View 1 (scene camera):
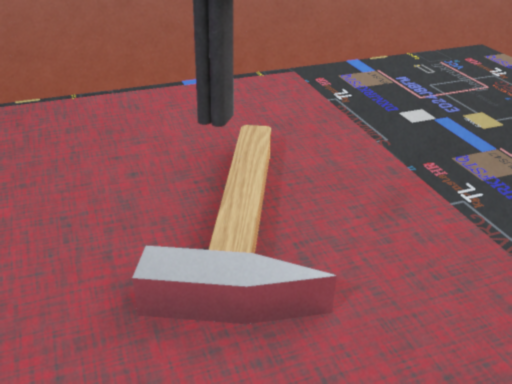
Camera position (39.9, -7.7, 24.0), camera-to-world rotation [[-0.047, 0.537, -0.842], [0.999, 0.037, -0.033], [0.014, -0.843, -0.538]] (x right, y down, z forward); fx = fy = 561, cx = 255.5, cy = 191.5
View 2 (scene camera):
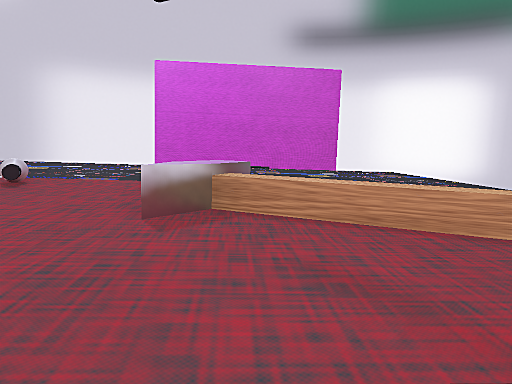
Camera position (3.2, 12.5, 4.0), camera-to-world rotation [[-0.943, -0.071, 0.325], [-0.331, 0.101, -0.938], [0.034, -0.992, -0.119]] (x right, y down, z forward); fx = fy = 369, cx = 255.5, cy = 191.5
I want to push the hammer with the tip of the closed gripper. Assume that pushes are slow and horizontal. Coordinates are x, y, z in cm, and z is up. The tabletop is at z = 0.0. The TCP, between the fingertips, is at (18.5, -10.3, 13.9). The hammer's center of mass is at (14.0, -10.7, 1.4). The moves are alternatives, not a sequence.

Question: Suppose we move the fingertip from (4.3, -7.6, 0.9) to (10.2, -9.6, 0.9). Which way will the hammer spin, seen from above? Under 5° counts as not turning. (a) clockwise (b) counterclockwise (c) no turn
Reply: b

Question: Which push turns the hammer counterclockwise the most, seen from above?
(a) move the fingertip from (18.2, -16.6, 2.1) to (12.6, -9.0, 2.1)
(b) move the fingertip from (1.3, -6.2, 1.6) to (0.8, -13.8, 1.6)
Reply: (b)

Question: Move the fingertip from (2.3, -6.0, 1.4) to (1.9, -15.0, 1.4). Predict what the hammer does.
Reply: It slides, and turns counterclockwise by about 30° (seen from above).

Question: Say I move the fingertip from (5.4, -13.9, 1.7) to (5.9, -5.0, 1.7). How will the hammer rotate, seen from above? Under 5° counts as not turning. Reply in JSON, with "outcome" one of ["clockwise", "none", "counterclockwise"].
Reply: {"outcome": "clockwise"}

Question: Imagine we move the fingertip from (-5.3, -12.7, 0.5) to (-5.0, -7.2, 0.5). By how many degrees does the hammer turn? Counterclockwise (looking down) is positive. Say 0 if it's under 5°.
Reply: -12

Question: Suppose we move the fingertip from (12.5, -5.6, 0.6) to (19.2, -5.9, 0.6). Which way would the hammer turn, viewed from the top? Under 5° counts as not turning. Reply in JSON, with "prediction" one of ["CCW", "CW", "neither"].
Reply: {"prediction": "CW"}
